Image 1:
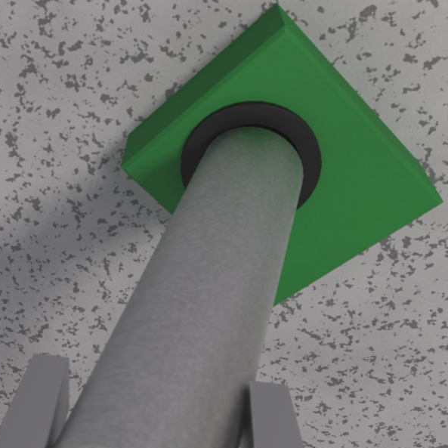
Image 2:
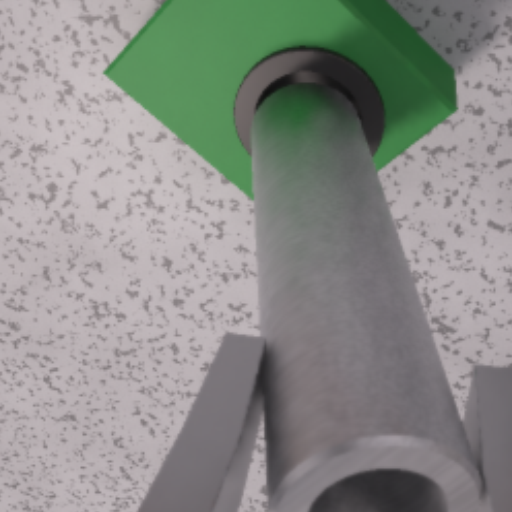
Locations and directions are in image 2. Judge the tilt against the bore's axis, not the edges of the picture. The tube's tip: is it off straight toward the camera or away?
Away, by 5.4°.
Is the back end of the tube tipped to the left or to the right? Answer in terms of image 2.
right
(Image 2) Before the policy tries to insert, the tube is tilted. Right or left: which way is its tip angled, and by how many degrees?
Left, 11.9 degrees
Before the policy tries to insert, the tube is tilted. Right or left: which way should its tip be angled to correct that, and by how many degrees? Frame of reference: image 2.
Right, 11.9 degrees
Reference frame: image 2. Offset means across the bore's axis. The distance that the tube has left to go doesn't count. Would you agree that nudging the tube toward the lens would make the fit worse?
No
